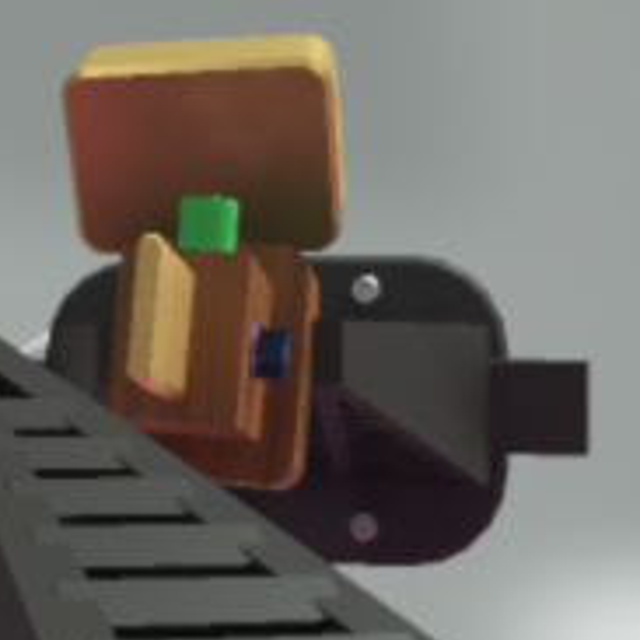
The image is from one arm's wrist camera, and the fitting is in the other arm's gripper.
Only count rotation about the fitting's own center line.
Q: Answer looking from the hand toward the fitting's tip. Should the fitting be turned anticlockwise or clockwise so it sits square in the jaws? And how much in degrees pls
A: 5° clockwise
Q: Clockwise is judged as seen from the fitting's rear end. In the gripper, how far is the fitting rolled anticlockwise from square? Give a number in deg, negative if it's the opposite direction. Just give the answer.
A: 5
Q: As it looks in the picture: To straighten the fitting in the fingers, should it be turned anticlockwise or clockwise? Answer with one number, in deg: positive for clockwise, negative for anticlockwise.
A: -5
